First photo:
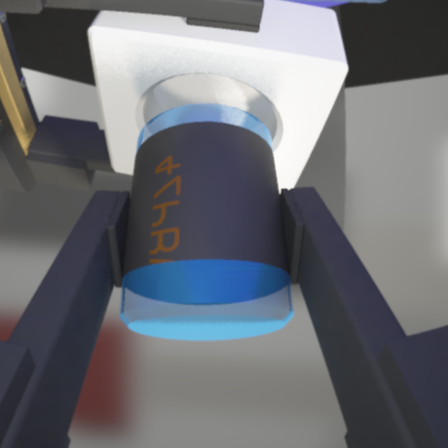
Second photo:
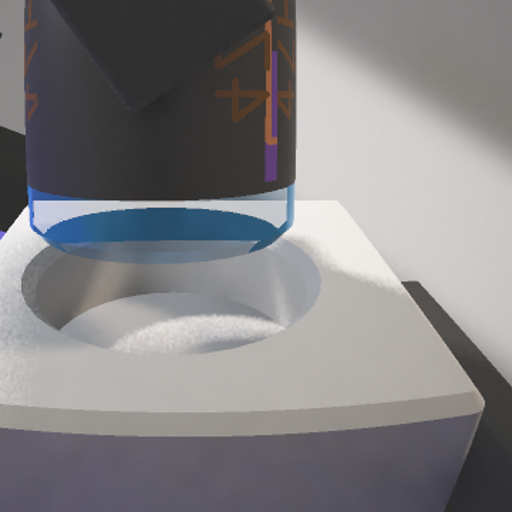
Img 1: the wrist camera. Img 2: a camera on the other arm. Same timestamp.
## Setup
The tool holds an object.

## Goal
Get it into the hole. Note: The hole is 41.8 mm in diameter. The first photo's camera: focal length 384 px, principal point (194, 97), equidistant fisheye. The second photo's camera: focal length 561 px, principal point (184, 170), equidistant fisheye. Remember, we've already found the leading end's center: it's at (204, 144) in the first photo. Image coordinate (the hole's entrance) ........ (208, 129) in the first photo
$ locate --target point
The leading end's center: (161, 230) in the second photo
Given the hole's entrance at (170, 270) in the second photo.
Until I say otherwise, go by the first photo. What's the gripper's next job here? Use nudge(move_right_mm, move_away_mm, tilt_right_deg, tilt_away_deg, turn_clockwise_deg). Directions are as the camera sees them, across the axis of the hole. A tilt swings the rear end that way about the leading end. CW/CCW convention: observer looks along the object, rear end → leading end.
nudge(0.4, 1.3, -9, 1, 0)
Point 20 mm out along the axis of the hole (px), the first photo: (198, 184)
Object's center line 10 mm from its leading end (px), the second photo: (161, 163)
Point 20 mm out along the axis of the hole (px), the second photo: (169, 142)
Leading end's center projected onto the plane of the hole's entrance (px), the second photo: (162, 270)
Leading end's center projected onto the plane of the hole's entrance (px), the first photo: (207, 126)
